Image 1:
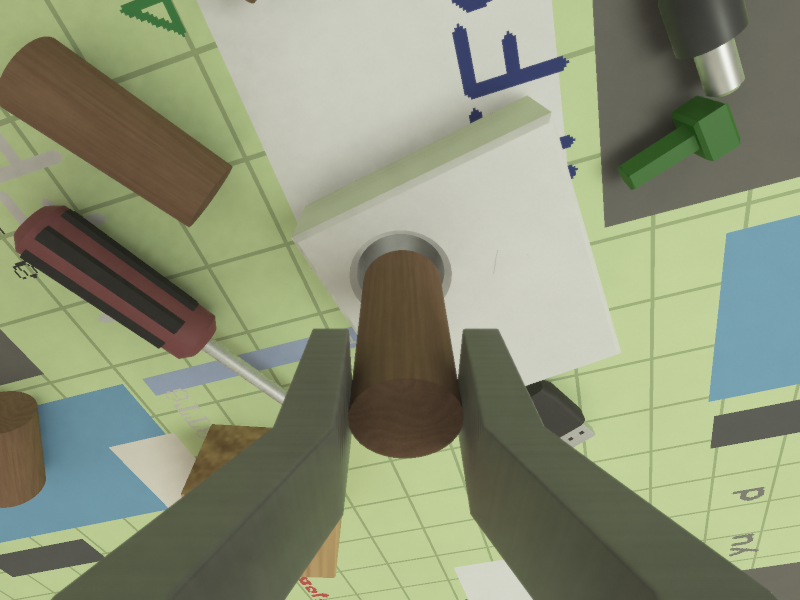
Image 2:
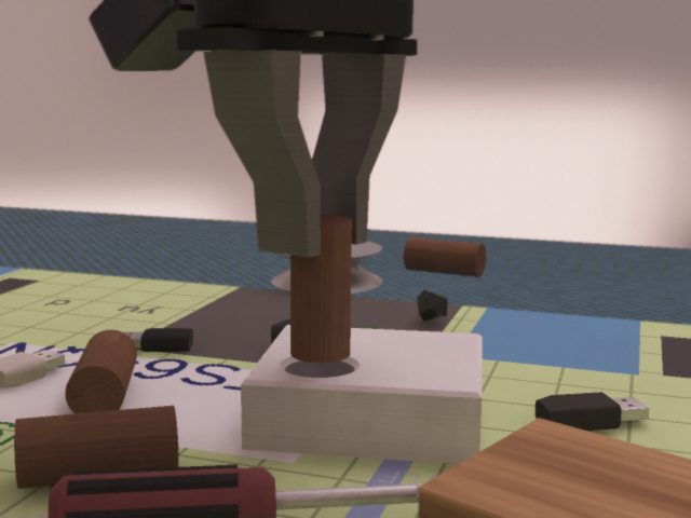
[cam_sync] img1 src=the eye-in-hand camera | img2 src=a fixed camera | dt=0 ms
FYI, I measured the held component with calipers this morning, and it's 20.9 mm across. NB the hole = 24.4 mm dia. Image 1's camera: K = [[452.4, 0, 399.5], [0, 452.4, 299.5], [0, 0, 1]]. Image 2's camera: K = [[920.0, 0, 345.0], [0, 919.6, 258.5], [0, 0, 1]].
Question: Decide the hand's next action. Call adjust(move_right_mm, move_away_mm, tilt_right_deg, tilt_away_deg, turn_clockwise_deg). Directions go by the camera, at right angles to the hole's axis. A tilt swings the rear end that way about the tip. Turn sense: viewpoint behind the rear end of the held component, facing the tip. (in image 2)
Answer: adjust(-0.3, -0.2, 0, 0, 0)
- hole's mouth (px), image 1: (400, 277)
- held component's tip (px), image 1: (402, 285)
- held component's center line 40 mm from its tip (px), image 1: (405, 391)
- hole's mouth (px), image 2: (319, 364)
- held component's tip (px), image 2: (320, 353)
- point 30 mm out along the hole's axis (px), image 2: (319, 280)
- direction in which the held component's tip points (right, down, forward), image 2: [-0.01, 0.98, 0.20]
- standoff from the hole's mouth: 3.9 mm
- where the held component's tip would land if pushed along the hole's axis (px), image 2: (320, 364)
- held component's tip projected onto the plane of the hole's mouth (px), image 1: (401, 277)
